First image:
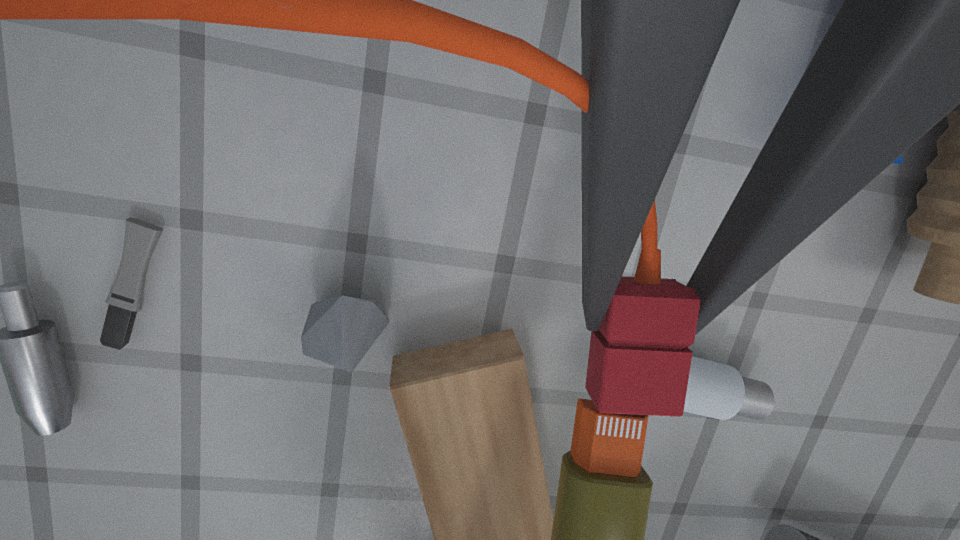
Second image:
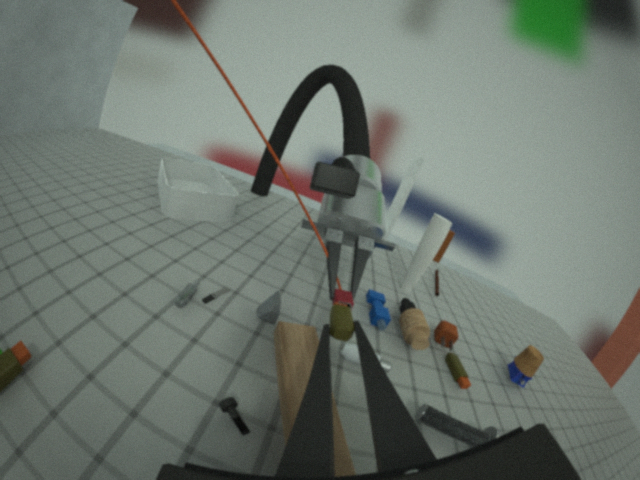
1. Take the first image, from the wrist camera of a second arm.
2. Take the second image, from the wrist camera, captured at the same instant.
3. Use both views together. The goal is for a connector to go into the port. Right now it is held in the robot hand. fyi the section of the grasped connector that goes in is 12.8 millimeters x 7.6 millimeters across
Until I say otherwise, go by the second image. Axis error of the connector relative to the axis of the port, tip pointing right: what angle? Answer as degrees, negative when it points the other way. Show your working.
Tip at (340, 306)
50 mm back along its center line: (342, 334)
If it were straight, that would be at (344, 343)
The difference has a component of 0.9 px left
At about 1.51 px/mm, that's 0.9 / 1.51 = 0.6 mm
Its back end leans asin(0.6 / 50) = 1° that way, so its tip points right
=> 1
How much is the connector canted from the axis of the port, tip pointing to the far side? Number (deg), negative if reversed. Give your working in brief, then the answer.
Tip at (340, 306)
50 mm back along its center line: (342, 334)
If it were straight, that would be at (344, 343)
The difference has a component of 8.4 px to the near side
At about 1.17 px/mm, that's 8.4 / 1.17 = 7.2 mm
Its back end leans asin(7.2 / 50) = 8° that way, so its tip points to the far side
=> 8
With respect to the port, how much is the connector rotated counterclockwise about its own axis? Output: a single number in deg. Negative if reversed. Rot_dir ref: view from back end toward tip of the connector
1
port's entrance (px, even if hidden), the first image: (631, 402)
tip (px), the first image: (614, 408)
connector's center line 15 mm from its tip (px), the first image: (604, 482)
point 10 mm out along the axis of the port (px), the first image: (625, 448)
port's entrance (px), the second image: (343, 307)
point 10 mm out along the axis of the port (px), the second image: (344, 313)
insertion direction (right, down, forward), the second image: [0.01, -0.25, 0.97]
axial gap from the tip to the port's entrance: 1.4 mm
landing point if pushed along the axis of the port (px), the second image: (339, 306)
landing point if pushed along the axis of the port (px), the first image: (615, 401)
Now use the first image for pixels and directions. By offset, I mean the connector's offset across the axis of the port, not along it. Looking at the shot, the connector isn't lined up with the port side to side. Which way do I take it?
Right
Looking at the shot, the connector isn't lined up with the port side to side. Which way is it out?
Left
